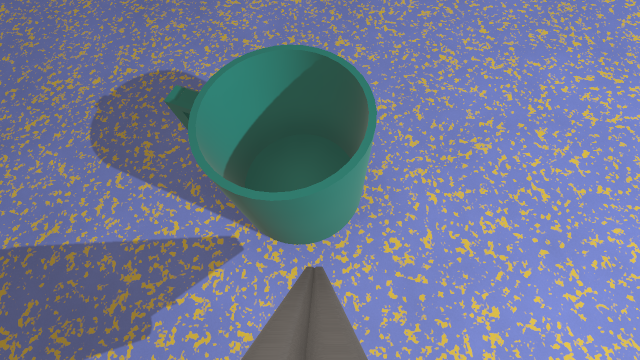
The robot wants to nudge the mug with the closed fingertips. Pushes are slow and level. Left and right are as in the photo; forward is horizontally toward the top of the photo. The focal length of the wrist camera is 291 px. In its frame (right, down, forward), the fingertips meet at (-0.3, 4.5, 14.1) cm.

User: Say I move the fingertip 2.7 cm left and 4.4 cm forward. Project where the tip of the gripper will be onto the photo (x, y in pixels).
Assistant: (267, 189)

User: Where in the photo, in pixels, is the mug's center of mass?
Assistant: (286, 158)

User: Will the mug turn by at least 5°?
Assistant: Yes

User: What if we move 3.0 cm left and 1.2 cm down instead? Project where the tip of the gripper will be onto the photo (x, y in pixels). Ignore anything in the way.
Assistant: (259, 274)
